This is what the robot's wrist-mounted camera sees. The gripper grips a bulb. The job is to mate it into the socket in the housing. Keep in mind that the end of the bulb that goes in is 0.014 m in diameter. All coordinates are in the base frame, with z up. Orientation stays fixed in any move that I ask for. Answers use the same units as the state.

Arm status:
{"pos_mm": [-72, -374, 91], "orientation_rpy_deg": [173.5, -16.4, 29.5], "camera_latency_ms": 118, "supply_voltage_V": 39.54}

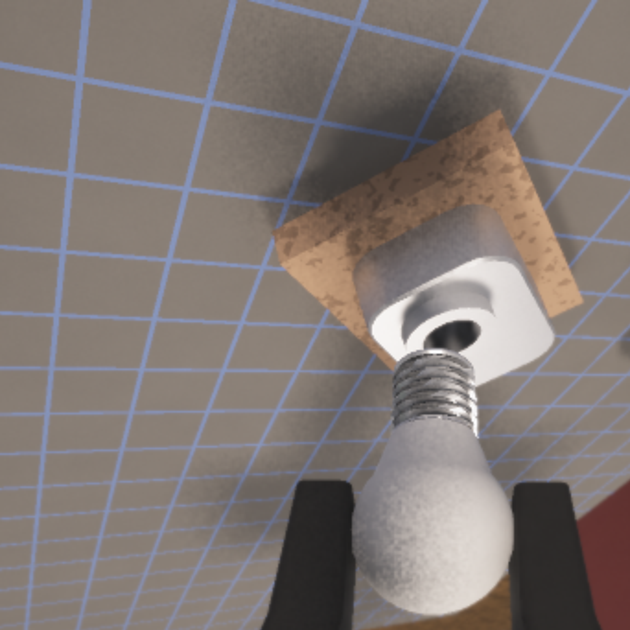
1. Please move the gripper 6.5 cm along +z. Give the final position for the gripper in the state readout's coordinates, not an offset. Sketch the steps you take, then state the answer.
Now at [-72, -374, 91]
Move by [0, 0, 65]
x: -72 + 0 = -72
y: -374 + 0 = -374
z: 91 + 65 = 156
So: [-72, -374, 156]
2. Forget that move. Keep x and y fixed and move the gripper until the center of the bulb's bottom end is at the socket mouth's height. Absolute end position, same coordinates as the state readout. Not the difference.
[-72, -374, 54]
